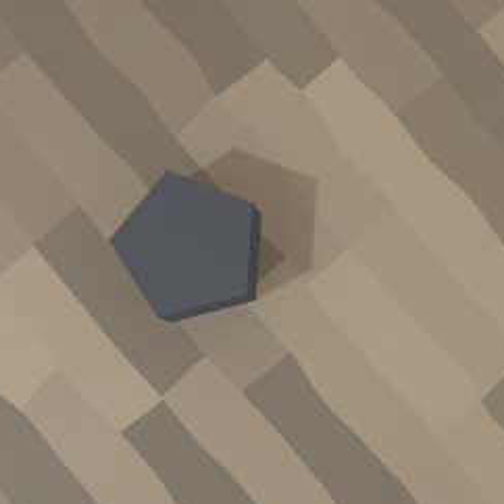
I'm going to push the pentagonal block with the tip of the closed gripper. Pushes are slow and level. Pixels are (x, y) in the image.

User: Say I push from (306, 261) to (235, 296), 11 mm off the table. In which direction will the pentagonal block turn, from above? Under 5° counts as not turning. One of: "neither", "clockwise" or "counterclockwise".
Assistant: clockwise
